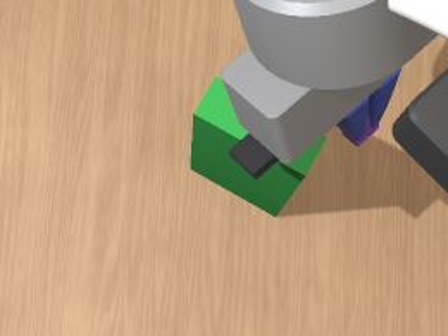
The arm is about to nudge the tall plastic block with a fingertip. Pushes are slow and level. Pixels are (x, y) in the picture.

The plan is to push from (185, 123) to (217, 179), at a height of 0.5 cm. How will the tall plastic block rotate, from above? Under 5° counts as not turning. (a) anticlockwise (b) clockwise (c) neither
a
